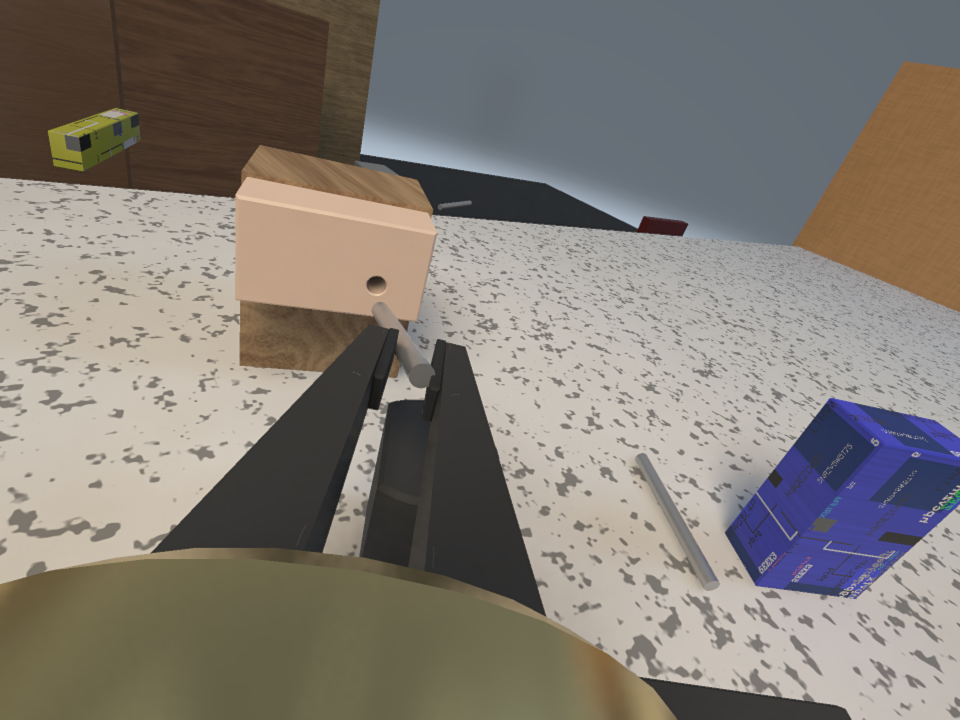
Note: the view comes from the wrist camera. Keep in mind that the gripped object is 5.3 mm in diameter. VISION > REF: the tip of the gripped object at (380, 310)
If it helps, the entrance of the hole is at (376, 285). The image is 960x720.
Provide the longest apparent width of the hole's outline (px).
20

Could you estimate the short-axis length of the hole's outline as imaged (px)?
18

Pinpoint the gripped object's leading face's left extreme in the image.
(371, 311)

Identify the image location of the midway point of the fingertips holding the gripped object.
(415, 348)

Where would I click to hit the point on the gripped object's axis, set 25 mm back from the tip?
(393, 331)

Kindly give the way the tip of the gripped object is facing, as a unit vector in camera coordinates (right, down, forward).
[-0.33, -0.31, 0.89]

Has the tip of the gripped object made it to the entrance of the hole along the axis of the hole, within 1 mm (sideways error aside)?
no

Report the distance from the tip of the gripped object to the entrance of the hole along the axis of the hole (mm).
17.8

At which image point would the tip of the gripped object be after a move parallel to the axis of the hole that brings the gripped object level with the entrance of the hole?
(376, 286)

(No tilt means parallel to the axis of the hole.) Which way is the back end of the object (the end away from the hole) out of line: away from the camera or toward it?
Toward it

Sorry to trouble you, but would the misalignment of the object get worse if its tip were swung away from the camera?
Yes
